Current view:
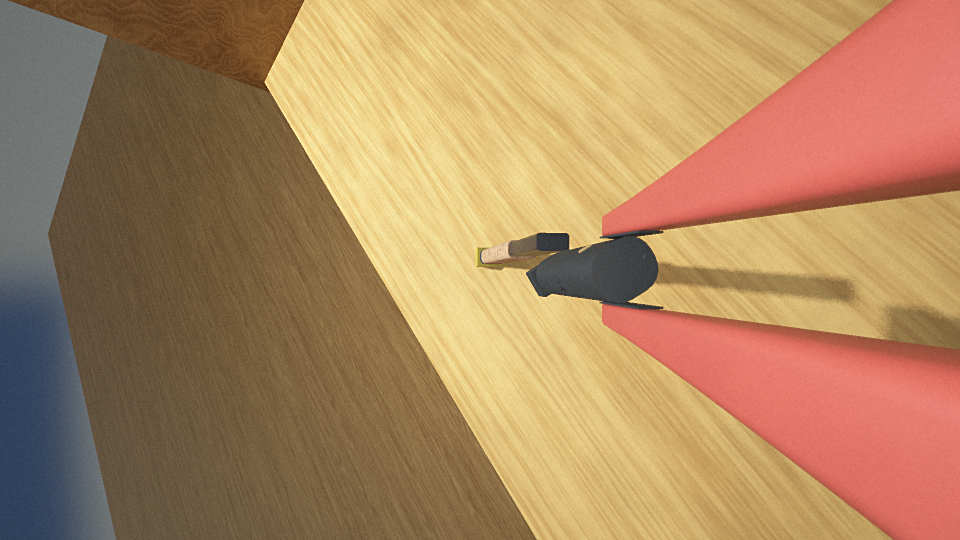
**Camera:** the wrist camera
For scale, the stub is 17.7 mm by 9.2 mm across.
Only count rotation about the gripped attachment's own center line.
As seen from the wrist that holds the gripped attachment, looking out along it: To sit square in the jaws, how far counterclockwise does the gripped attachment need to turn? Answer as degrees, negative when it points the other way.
-31
